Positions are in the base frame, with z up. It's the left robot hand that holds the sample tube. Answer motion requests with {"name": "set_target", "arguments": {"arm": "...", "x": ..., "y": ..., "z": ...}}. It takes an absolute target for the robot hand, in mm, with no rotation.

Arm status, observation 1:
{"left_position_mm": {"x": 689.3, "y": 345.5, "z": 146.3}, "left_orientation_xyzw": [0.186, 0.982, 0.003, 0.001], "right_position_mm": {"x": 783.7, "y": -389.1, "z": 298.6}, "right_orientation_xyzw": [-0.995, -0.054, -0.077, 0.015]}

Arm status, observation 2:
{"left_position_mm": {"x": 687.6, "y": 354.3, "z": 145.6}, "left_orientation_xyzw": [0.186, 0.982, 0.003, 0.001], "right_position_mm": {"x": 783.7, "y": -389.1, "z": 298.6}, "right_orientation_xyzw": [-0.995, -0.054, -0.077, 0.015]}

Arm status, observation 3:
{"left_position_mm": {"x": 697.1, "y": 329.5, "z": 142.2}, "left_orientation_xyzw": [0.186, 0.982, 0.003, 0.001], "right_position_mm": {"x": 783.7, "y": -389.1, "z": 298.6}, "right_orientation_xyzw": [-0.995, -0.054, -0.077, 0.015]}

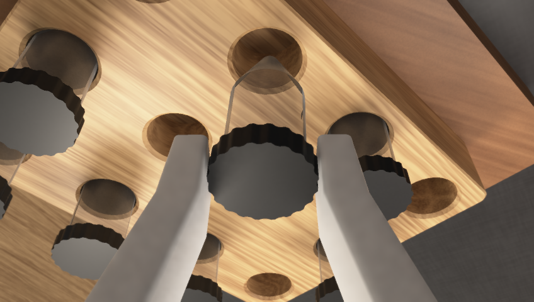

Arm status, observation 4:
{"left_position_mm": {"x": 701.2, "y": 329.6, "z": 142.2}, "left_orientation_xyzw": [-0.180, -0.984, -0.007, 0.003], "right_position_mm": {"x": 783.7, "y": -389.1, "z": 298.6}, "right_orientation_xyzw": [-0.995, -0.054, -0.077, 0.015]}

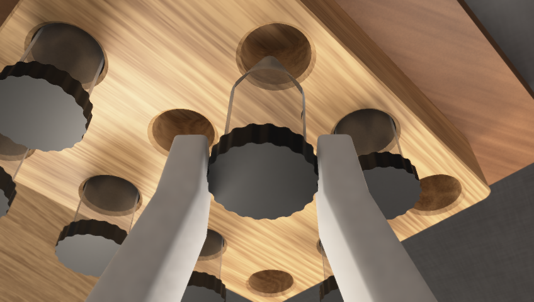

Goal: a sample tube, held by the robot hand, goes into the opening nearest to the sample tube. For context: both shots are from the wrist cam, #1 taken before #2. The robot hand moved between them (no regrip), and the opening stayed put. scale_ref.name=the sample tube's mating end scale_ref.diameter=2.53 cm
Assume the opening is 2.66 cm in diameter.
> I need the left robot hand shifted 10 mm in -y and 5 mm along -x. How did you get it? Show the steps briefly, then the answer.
Now at {"x": 701.2, "y": 329.6, "z": 142.2}
Move by {"x": -5.0, "y": -10.0, "z": 0.0}
x: 701.2 - 5.0 = 696.2
y: 329.6 - 10.0 = 319.6
z: 142.2 + 0.0 = 142.2
Answer: {"name": "set_target", "arguments": {"arm": "left", "x": 696.2, "y": 319.6, "z": 142.2}}

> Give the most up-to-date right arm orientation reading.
[-0.995, -0.054, -0.077, 0.015]
